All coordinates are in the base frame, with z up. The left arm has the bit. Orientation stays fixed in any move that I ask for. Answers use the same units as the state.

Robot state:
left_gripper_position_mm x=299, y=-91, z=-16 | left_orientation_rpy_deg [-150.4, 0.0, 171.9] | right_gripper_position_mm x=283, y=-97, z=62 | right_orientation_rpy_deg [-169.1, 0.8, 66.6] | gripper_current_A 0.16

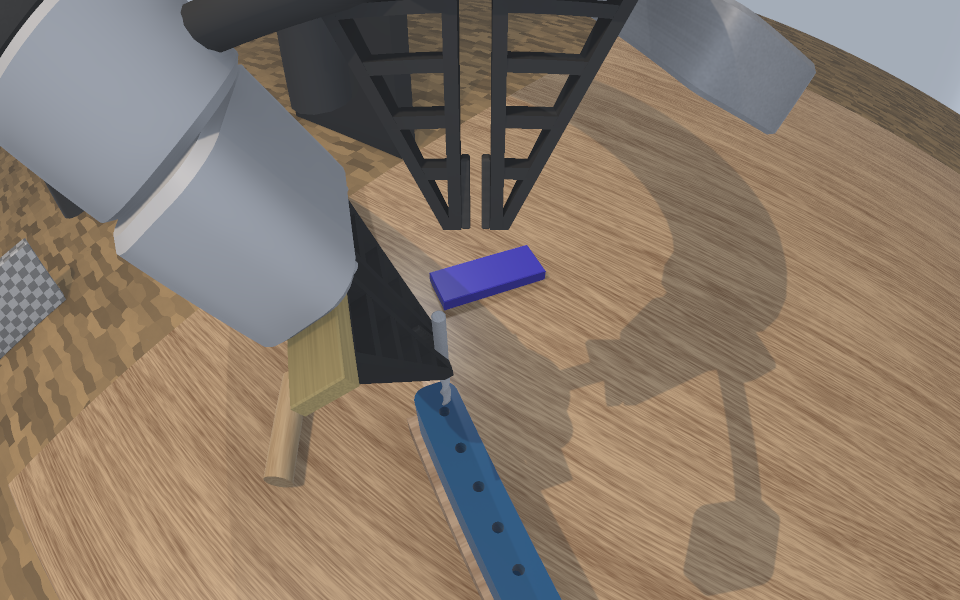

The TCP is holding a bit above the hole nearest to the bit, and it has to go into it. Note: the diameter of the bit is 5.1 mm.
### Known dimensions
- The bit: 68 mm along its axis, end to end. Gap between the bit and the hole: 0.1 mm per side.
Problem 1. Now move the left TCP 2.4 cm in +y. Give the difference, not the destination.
x=0, y=24, z=0
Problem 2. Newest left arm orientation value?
[-150.4, 0.0, 171.9]
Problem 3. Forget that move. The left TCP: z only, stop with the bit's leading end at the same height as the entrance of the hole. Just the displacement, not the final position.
x=0, y=0, z=-9
